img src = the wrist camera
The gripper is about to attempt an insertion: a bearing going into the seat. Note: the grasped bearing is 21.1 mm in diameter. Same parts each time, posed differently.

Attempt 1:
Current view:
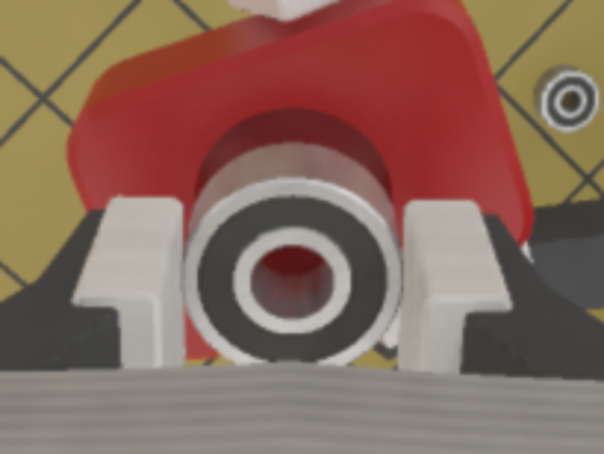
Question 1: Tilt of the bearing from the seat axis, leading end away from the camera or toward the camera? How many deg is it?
0 deg

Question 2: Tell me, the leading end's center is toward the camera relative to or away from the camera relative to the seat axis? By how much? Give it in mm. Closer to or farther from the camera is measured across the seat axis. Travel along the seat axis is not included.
0.1 mm away
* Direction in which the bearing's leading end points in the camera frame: [0.06, -0.22, 0.97]

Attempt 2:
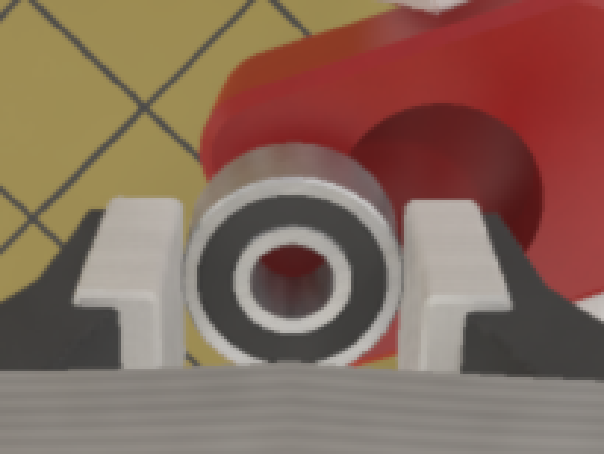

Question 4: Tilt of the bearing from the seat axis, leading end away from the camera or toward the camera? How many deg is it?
0 deg

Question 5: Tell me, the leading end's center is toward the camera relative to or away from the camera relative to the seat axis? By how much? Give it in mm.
3.5 mm away
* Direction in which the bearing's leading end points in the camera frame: [0.06, -0.21, 0.98]

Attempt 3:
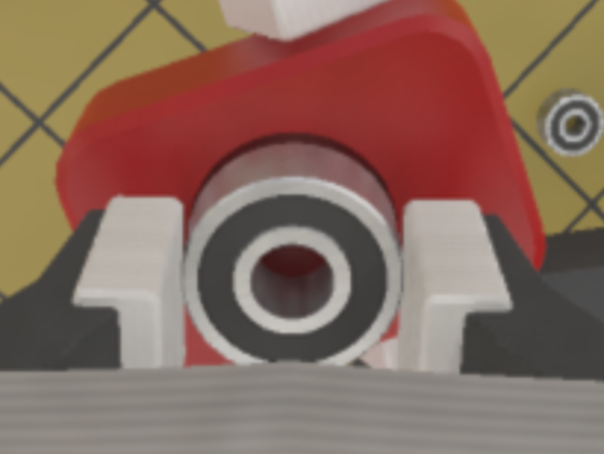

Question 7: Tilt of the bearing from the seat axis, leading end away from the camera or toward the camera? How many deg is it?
0 deg

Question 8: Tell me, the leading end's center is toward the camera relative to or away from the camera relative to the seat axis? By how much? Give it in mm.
0.0 mm
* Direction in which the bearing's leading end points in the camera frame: [0.06, -0.21, 0.98]

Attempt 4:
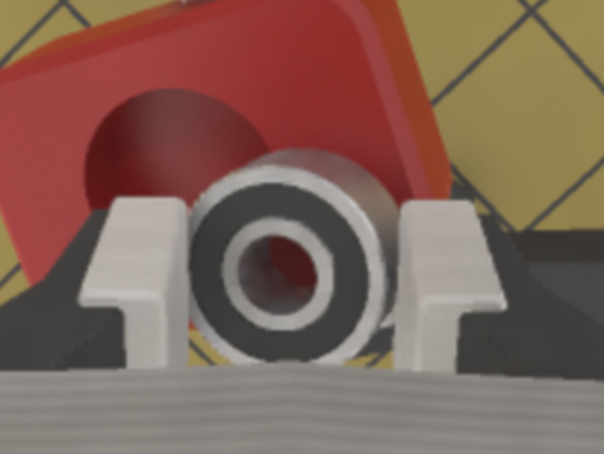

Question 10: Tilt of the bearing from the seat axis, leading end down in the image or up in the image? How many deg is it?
7 deg down

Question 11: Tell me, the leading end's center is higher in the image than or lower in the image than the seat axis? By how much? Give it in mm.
4.7 mm lower
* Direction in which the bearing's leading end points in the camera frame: [0.36, -0.05, 0.93]

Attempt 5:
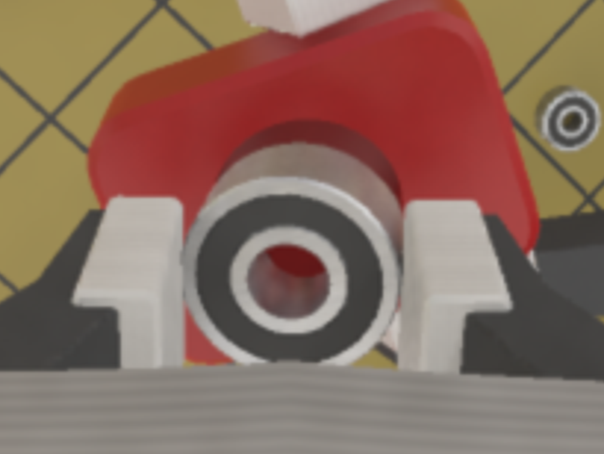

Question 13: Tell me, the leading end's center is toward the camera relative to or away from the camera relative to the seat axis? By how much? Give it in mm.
2.3 mm toward
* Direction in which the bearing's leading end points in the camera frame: [0.20, -0.21, 0.96]

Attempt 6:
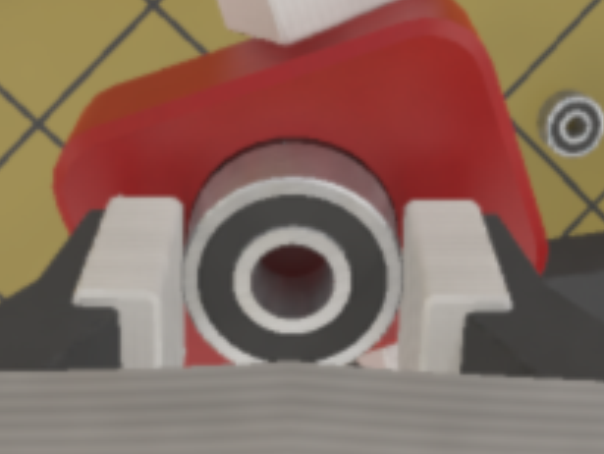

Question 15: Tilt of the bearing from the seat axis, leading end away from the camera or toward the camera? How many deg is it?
0 deg

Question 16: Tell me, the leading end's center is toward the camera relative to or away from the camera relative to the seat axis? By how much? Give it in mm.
0.0 mm
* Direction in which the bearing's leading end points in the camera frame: [0.06, -0.21, 0.98]

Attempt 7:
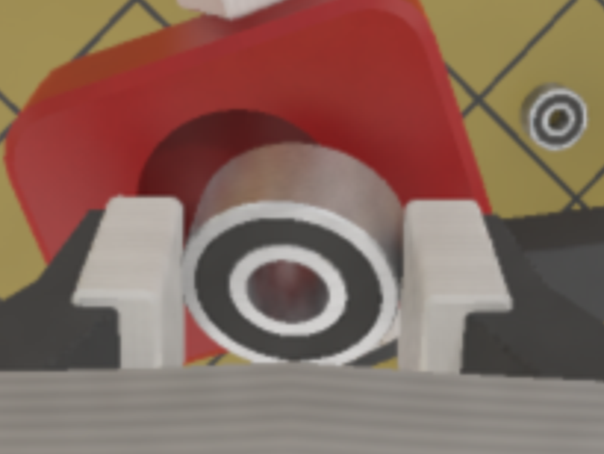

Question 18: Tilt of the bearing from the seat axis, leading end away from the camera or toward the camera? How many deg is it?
16 deg toward

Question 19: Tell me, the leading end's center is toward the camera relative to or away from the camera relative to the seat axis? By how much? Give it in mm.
0.2 mm away
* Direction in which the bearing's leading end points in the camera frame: [0.20, -0.45, 0.87]
